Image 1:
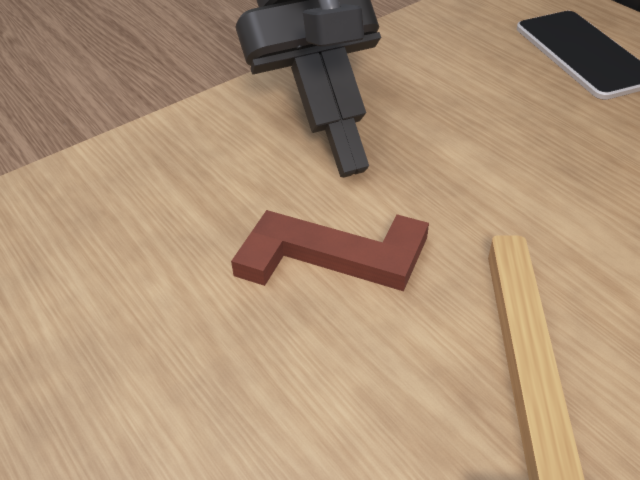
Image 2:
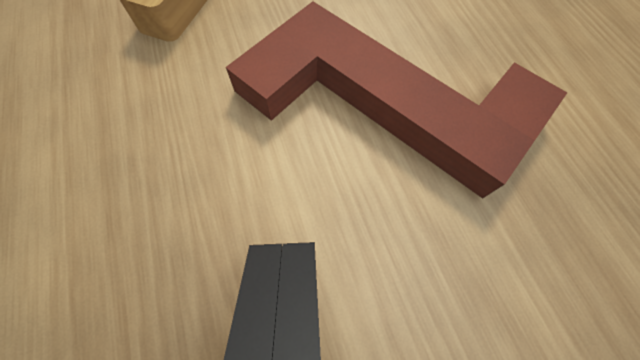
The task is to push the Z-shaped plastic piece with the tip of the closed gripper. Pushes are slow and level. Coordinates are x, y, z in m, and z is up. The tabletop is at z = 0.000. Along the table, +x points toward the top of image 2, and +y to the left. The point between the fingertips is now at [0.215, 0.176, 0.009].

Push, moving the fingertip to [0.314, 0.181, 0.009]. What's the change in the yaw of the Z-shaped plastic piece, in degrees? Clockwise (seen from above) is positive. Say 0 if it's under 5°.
23
